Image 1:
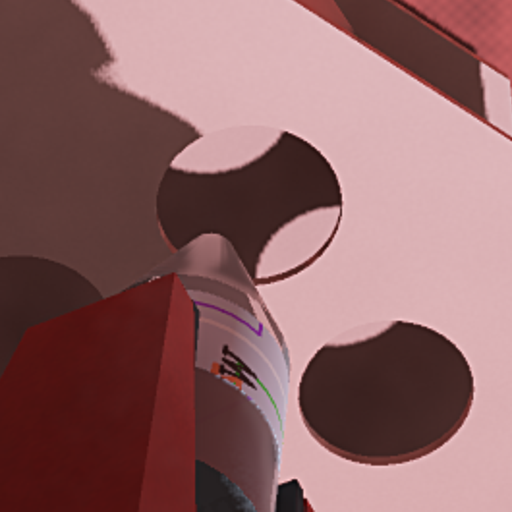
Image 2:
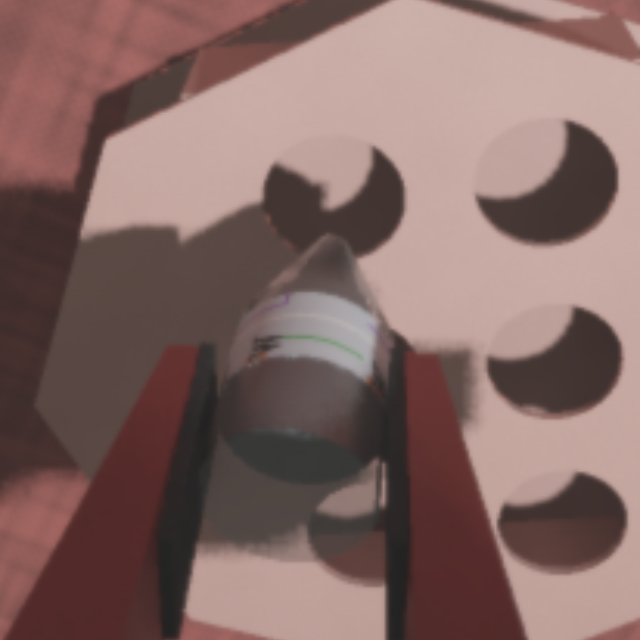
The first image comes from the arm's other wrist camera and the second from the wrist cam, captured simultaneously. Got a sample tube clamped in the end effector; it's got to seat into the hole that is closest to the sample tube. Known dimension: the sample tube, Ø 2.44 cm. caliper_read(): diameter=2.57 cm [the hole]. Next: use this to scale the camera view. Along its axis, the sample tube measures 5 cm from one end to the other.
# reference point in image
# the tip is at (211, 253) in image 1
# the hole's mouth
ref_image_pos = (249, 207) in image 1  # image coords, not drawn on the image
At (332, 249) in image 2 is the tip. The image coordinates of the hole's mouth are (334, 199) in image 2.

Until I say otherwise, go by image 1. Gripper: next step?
Swing the sample tube's rear end 7° right, pivoting on its tip. Shift the sample tube 5 mm right and 2 mm to the near side. Then push it straight in.
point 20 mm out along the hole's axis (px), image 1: (253, 300)
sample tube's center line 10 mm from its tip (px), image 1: (201, 299)
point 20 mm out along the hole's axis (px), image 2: (328, 265)
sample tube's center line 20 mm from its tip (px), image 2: (317, 333)
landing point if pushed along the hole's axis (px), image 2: (334, 228)
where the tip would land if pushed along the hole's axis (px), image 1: (212, 223)
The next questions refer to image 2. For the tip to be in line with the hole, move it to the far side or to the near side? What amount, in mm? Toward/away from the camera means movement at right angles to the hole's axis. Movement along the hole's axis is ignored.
6 mm to the near side
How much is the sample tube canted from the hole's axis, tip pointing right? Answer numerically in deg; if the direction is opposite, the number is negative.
4
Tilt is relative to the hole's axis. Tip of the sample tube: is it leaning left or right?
Right.
